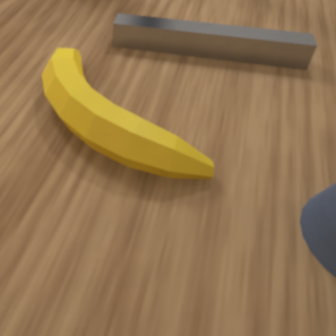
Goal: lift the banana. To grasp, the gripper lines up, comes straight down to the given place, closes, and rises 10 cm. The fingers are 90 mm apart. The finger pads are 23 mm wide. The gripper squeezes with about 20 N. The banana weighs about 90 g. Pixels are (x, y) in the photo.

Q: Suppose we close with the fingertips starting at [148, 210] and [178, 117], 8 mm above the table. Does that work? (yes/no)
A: yes
